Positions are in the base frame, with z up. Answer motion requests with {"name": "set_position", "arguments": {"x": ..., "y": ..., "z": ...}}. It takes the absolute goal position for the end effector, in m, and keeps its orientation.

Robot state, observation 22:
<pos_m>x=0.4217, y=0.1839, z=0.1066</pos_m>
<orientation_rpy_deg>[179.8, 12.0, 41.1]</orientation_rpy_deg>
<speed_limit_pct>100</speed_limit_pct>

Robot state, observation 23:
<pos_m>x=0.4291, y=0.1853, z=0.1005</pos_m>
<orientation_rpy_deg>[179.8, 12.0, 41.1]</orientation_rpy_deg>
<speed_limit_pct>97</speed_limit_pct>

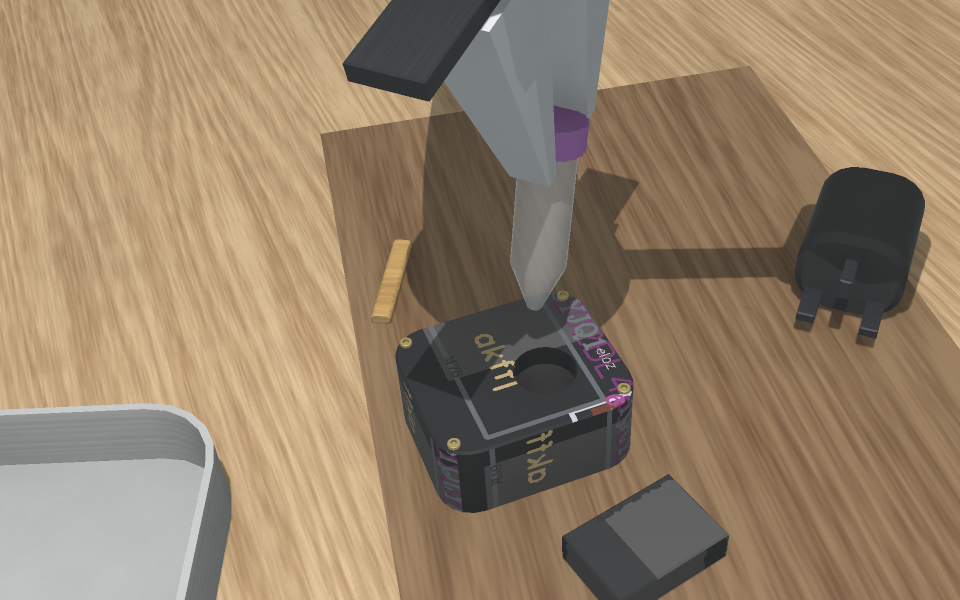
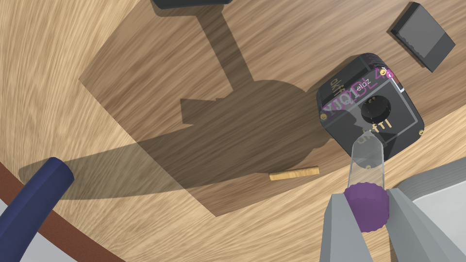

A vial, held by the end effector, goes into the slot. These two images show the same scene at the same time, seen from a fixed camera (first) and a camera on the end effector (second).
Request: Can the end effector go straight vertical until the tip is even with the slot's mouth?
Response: {"name": "set_position", "arguments": {"x": 0.4291, "y": 0.1853, "z": 0.0824}}
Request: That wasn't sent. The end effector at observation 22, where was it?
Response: x=0.4217, y=0.1839, z=0.1066
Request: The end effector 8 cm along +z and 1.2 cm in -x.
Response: {"name": "set_position", "arguments": {"x": 0.4171, "y": 0.1853, "z": 0.1805}}
